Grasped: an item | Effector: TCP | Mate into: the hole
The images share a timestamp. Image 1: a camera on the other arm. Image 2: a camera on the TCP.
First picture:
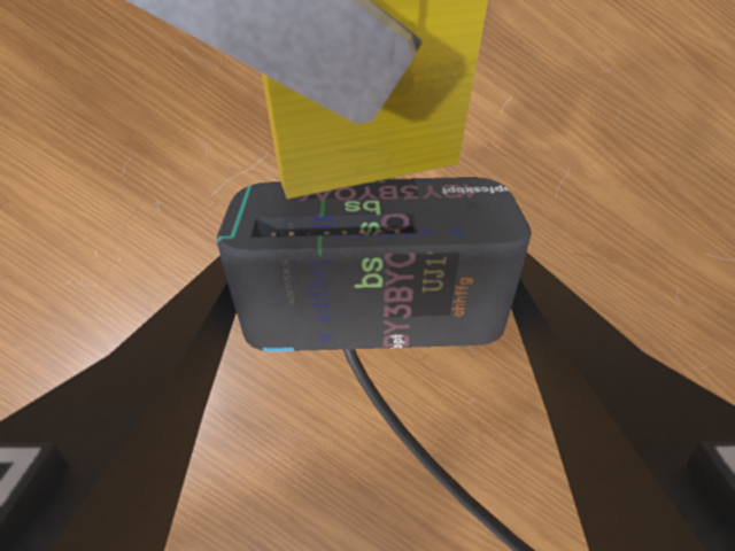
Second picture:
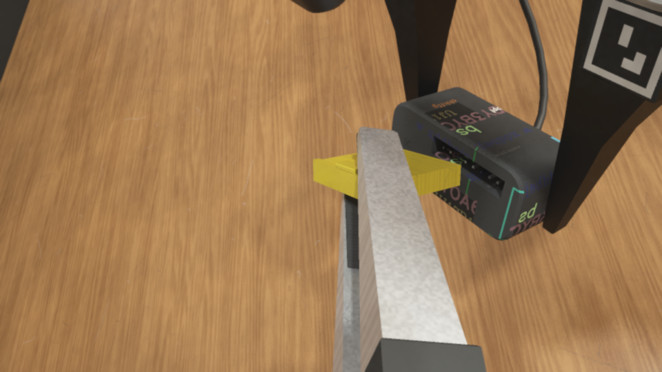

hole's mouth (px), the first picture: [335, 225]
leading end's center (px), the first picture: [370, 171]
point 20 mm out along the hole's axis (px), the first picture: [326, 105]
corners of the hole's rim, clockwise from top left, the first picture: [256, 217], [414, 213], [418, 233], [250, 237]
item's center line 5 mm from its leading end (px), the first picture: [370, 142]
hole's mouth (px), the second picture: [465, 165]
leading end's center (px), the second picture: [424, 164]
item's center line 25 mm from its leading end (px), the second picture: [352, 180]
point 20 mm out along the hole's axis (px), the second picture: [410, 187]
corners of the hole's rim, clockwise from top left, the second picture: [433, 135], [505, 181], [500, 199], [430, 152]
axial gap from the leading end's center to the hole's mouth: 10 mm
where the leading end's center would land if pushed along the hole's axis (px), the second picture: [450, 154]
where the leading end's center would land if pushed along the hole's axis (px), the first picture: [370, 225]
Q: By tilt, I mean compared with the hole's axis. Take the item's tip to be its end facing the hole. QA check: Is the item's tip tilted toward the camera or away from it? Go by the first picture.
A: The tip is tilted 8° away from the camera.
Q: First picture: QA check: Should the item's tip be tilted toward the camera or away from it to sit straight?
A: The tip should be tilted 8° toward the camera.
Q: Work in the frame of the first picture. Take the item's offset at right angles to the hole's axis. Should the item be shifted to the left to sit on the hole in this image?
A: Yes
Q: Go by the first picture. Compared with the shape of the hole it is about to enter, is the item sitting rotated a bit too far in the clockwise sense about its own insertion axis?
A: No
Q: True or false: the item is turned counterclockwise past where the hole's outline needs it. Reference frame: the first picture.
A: True
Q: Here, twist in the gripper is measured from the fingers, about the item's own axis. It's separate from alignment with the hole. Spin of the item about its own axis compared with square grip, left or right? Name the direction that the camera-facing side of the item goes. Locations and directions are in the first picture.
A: right
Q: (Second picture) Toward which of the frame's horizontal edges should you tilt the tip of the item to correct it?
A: Toward the top edge
